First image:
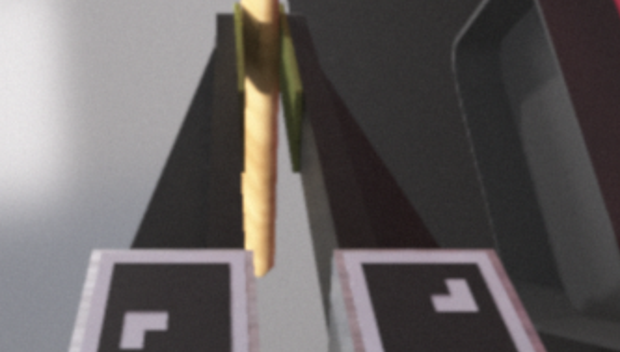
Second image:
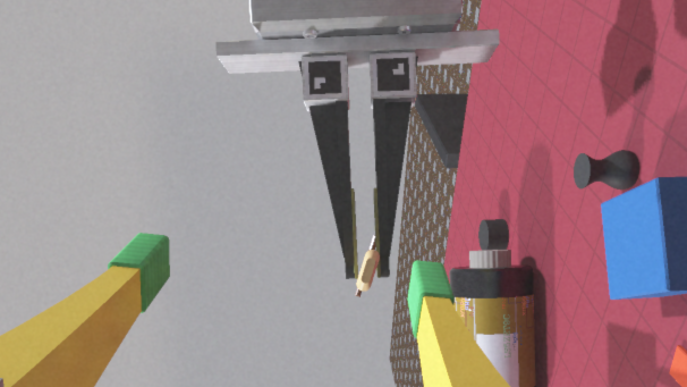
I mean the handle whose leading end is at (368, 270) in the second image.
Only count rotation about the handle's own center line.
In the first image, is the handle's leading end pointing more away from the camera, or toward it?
away
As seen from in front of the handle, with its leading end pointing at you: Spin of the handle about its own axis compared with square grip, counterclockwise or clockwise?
clockwise
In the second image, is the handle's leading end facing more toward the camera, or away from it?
toward
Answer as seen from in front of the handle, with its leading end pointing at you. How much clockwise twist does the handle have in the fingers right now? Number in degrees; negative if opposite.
+20
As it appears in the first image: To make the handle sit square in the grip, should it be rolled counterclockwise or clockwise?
clockwise
